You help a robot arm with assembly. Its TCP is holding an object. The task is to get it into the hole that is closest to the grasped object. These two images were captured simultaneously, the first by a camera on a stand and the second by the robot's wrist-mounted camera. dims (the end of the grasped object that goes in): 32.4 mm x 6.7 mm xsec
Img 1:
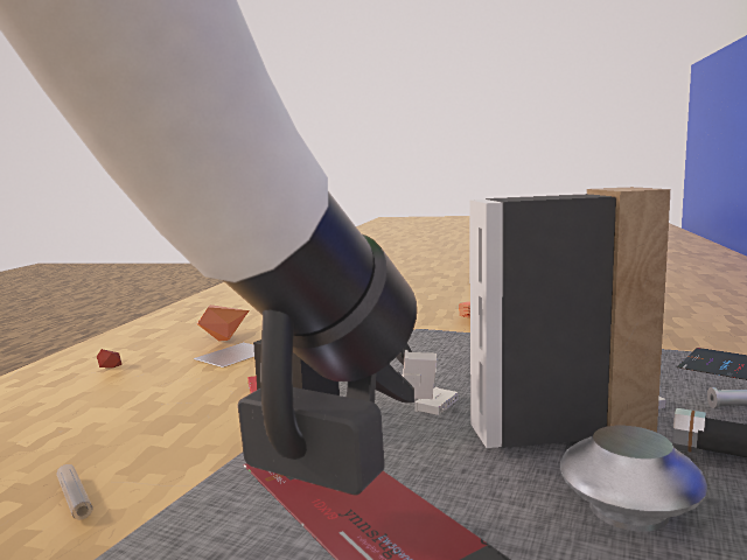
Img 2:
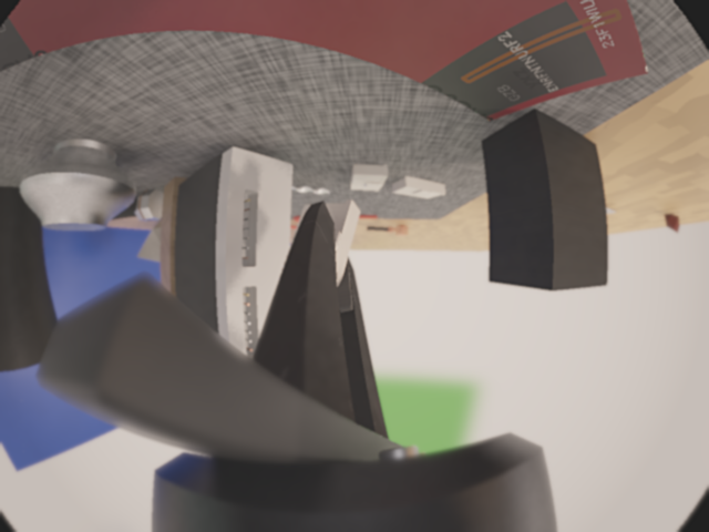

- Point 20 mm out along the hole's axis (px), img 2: [278, 223]
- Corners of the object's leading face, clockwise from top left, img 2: [304, 203], [313, 213], [286, 296], [274, 290]
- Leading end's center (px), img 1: [434, 376]
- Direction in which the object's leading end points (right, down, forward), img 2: [-0.87, -0.10, 0.47]

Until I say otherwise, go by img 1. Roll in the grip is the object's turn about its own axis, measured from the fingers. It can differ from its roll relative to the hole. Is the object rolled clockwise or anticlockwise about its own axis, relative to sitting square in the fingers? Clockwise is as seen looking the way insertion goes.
Anticlockwise

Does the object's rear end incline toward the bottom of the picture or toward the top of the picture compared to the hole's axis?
Up

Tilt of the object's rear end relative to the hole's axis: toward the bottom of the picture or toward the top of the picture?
Up

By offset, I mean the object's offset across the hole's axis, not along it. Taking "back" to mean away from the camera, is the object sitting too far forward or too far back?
too far forward

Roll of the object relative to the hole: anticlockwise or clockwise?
Clockwise

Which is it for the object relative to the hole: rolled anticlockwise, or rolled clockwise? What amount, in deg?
Clockwise, 23 degrees
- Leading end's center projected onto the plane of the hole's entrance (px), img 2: [250, 250]
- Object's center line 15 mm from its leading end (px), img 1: [409, 375]
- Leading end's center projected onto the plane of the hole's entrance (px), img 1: [480, 373]
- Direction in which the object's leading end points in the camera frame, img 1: [1.00, 0.04, -0.02]

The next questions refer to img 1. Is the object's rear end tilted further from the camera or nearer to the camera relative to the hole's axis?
Further
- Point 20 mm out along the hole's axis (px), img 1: [449, 390]
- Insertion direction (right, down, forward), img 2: [-0.80, -0.03, 0.60]
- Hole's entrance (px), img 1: [480, 388]
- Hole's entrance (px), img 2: [250, 228]
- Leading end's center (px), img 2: [295, 248]
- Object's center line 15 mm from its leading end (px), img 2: [331, 251]

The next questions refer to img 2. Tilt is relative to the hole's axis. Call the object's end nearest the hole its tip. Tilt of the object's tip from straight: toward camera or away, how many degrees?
Toward, 8°

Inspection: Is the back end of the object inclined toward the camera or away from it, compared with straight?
The back end is inclined 8° away from the camera.
